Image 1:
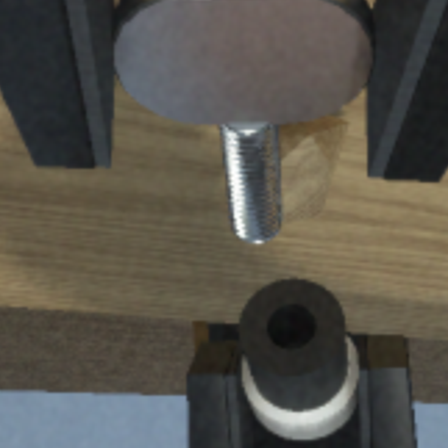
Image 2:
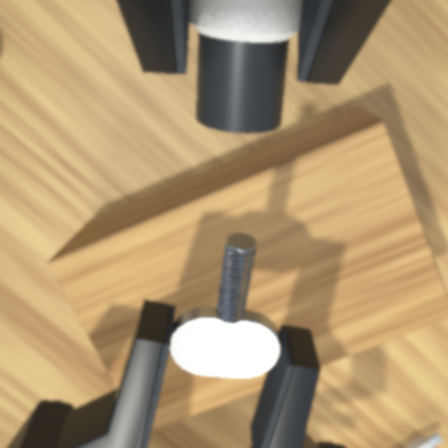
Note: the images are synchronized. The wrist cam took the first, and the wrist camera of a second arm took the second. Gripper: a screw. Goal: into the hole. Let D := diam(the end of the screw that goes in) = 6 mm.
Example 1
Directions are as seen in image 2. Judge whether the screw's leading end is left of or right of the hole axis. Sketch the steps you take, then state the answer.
Tip at (241, 240), hole at (238, 119)
Gap along the axis ≈ 24.0 mm
Pushed straight in, it lands at (250, 116)
Its miss has a component of 11.5 px right
Scale that way ≈ 6.0 px/mm
Offset = 11.5 / 6.0 = 1.9 mm
=> right
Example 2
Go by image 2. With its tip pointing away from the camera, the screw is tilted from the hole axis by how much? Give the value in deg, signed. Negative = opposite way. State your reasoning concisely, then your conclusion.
Tip at (241, 240)
30 mm back along its center line: (223, 356)
If it were straight, that would be at (232, 366)
The difference has a component of 9.1 px away from the camera
At about 3.11 px/mm, that's 9.1 / 3.11 = 2.9 mm
Its rear end leans asin(2.9 / 30) = 6° that way, so its tip points toward the camera
=> -6
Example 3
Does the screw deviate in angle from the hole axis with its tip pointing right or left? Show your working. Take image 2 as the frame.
Tip at (241, 240)
30 mm back along its center line: (223, 356)
If it were straight, that would be at (232, 366)
The difference has a component of 10.4 px left
At about 4.75 px/mm, that's 10.4 / 4.75 = 2.2 mm
Its rear end leans asin(2.2 / 30) = 4° that way, so its tip points right
=> right
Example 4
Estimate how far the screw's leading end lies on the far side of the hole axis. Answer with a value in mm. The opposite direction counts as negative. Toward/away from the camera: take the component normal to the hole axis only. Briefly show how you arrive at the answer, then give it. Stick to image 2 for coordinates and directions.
Image 2: tip at (241, 240), hole at (238, 119)
Image 1: tip at (256, 222), hole at (291, 326)
Let g be the gap along the axis, d the offset away from image 2's camera, and s the offset to the right in image 2
s ≈ 1.9 mm
In image 2 it looks 22.2 mm out along the axis: 0.95 g - 0.3 d = 22.2
In image 1 it looks 12.1 mm out along the axis: 0.41 g + 0.9 d + 0.12 s = 12.1
Solving: g = 24.1 mm, d = 2.2 mm
=> +2.2
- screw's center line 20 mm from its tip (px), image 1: (247, 97)
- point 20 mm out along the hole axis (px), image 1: (277, 256)
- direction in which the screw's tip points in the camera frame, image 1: [0.02, 0.40, 0.91]
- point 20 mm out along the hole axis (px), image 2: (232, 227)
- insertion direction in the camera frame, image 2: [0.08, -0.89, -0.45]
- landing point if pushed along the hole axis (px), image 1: (276, 312)
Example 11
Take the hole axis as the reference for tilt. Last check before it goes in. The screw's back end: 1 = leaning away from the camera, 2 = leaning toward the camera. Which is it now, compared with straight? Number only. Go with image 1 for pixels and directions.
1
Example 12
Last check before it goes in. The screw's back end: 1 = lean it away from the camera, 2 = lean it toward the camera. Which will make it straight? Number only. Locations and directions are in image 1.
2
